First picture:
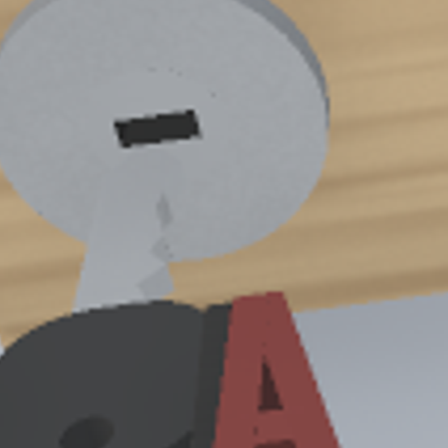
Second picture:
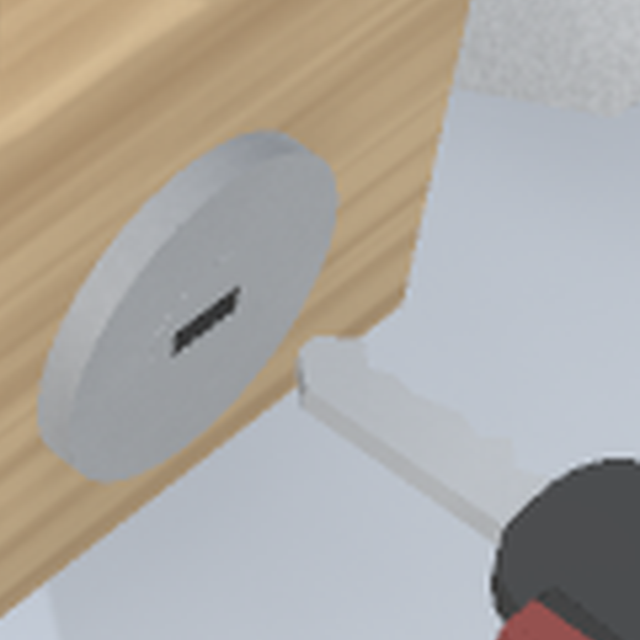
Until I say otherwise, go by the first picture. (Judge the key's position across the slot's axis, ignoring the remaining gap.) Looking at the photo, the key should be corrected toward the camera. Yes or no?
No
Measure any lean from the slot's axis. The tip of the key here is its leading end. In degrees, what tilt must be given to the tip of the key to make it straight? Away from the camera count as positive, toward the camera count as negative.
-1.8°
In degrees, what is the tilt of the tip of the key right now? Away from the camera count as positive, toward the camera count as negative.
+1.8°
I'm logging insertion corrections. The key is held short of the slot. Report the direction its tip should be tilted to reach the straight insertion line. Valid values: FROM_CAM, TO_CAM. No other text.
TO_CAM
